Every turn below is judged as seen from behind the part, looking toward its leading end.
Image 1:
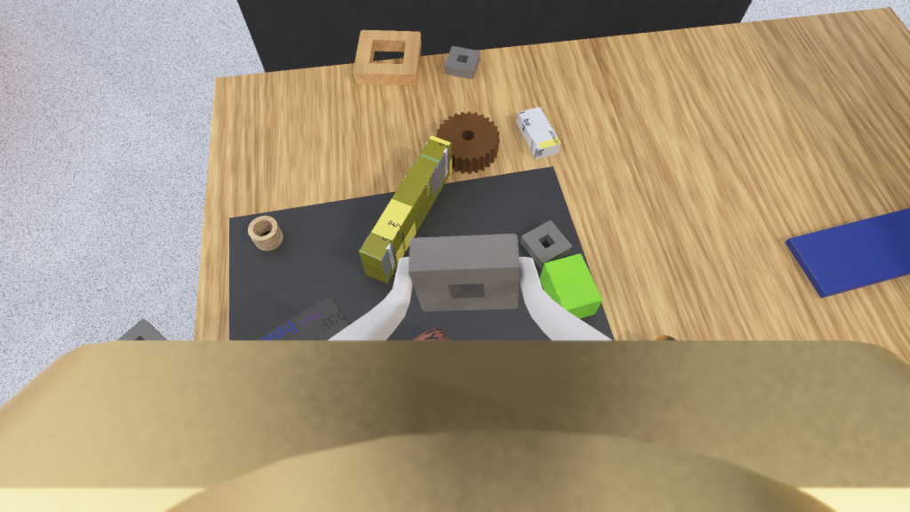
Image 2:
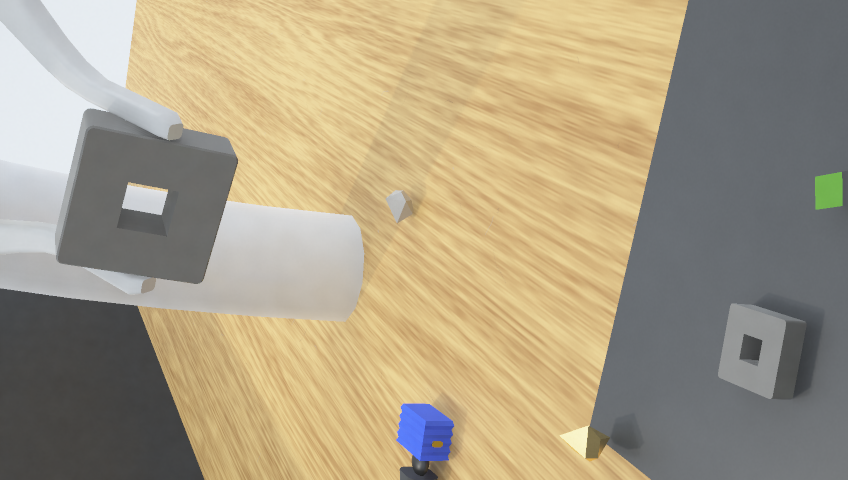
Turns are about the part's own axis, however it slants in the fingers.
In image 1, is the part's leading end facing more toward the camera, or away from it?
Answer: away

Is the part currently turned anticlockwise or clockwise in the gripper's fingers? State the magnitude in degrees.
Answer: anticlockwise, 4.8 deg

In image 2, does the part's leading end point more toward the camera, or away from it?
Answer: toward
